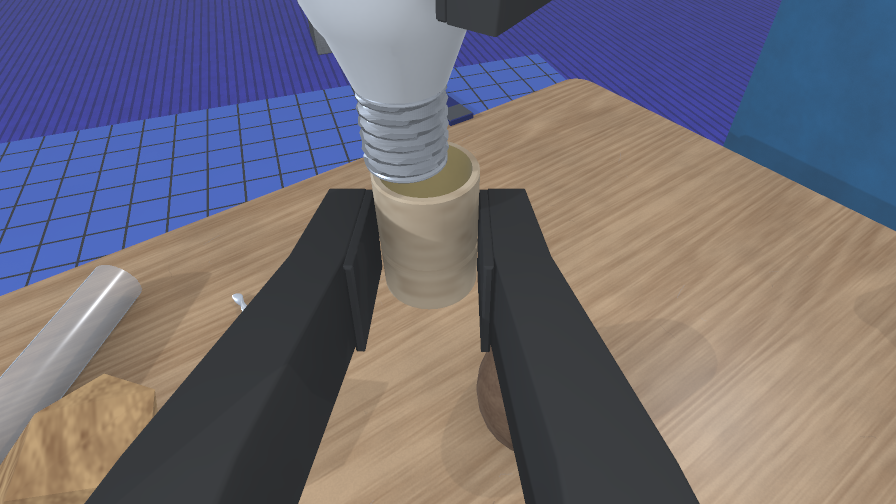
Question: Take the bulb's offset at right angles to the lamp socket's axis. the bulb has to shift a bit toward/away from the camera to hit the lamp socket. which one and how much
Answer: toward, 3.0 mm
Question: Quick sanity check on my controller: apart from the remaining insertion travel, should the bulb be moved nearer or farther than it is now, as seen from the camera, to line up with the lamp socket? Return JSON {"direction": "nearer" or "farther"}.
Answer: {"direction": "nearer"}
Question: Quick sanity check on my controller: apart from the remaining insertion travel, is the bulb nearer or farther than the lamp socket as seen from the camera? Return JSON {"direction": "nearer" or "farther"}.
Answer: {"direction": "farther"}
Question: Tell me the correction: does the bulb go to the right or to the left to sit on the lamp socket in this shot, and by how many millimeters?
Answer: To the right, 3.5 millimeters
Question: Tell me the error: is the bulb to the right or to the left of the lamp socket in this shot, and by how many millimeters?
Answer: To the left, 3.5 millimeters
